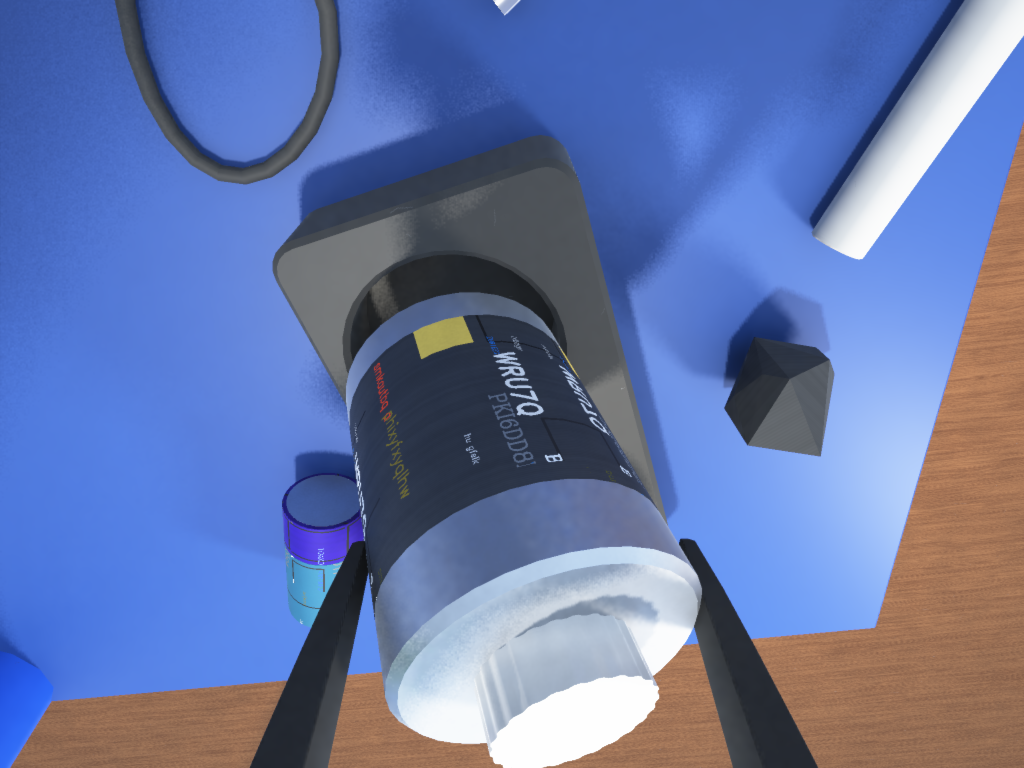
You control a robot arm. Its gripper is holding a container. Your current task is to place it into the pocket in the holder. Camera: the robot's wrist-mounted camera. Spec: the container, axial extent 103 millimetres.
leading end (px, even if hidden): (456, 383)
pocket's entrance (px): (455, 357)
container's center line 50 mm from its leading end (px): (499, 506)
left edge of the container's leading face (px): (352, 389)
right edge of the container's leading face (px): (549, 378)
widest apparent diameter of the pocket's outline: 212 px
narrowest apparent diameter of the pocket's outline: 182 px
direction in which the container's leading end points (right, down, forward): [-0.28, -0.61, 0.74]
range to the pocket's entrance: 20.0 cm
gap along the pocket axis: 11.7 mm
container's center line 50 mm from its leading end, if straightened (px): (443, 496)
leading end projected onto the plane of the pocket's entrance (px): (458, 364)
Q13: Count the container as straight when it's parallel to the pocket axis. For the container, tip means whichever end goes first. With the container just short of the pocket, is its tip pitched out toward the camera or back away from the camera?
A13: Out toward the camera
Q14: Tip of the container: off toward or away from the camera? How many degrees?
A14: Toward, 4°
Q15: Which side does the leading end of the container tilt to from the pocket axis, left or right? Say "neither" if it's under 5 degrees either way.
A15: left
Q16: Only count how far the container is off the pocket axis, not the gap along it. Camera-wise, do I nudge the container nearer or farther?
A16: nearer
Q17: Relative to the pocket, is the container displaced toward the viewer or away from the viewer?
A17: Away from the viewer
